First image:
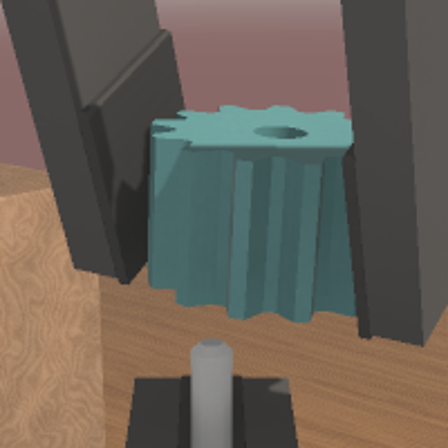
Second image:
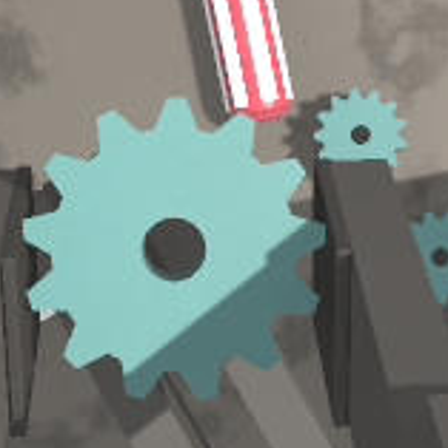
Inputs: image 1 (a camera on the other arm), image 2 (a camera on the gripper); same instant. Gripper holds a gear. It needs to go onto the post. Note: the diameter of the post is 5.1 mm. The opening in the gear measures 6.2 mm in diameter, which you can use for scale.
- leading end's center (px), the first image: [271, 278]
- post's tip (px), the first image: [211, 342]
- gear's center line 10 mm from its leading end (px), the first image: [276, 194]
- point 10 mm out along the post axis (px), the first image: [211, 263]
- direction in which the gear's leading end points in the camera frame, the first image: [-0.04, 0.93, 0.37]
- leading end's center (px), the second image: [173, 244]
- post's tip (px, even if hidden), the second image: [105, 241]
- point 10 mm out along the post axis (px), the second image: [97, 244]
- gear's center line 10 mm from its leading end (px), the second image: [173, 247]
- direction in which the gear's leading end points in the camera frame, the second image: [-0.01, 0.02, 1.00]
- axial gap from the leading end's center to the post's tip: 9 mm
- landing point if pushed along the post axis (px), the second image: [177, 241]
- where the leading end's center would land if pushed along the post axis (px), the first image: [270, 354]
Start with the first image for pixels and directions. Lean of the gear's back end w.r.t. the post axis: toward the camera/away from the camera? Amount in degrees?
1 deg toward
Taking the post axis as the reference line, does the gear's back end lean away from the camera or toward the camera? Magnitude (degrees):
1 deg toward
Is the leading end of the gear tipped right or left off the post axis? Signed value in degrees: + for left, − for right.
2
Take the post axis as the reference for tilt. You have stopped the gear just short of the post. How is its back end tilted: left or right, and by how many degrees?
Right, 2°
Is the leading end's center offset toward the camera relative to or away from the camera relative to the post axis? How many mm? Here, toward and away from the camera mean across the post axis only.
4 mm toward
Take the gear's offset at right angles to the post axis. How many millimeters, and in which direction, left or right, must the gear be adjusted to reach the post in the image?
7 mm, left
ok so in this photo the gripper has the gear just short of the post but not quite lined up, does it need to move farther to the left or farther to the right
farther to the left
